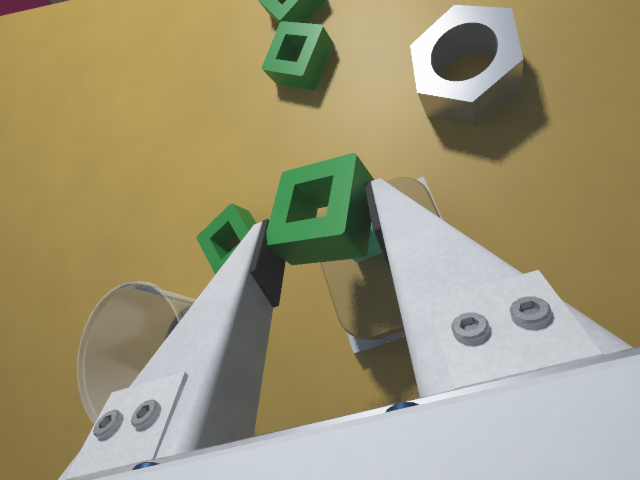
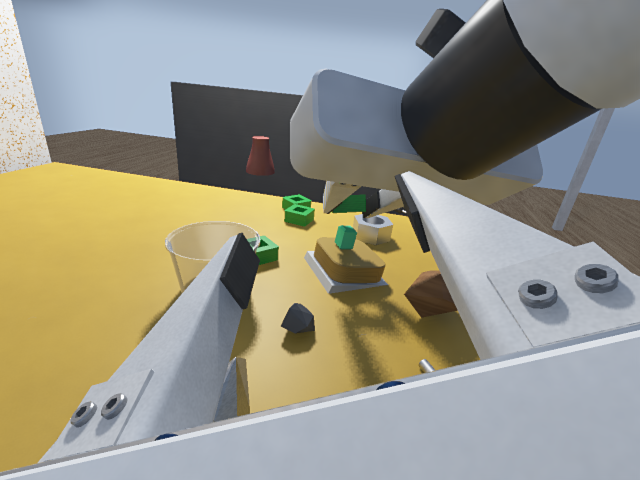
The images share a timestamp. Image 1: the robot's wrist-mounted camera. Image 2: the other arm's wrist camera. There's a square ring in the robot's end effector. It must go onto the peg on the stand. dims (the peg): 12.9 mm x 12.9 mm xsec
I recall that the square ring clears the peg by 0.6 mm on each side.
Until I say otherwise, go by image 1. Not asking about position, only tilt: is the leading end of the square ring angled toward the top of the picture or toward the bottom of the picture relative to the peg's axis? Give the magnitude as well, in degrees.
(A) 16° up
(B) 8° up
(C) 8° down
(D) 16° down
D
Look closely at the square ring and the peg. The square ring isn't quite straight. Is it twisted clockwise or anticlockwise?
clockwise
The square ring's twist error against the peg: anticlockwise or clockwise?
The twist error is clockwise.
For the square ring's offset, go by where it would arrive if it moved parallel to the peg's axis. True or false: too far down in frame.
True
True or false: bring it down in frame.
False
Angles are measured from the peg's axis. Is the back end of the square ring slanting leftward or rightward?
It slants leftward.
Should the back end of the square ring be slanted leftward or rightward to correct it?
It should be slanted rightward.
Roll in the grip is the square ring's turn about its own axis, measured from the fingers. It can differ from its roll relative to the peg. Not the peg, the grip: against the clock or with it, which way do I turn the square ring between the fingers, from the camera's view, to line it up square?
against
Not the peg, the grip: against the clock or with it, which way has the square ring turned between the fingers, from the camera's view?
with
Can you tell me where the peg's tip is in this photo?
(356, 230)
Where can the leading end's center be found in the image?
(332, 223)
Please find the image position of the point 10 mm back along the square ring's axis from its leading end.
(316, 206)
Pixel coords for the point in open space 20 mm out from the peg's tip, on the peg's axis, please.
(341, 213)
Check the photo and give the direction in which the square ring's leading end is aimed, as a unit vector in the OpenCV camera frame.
[0.51, 0.47, 0.72]
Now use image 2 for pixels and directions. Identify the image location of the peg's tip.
(348, 227)
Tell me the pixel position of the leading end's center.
(347, 211)
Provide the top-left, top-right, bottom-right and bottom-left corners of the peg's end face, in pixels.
(341, 225), (350, 225), (354, 229), (346, 229)
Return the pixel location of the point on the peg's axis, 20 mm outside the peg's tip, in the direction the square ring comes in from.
(354, 205)
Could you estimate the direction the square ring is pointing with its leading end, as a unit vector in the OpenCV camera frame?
[0.05, 0.99, 0.12]
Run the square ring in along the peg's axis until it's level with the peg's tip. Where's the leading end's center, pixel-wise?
(343, 227)
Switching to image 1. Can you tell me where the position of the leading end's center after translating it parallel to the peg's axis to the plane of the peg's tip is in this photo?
(344, 234)
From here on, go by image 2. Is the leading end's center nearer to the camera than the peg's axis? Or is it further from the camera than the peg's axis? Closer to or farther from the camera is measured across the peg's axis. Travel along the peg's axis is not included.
Nearer
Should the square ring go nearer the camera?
No
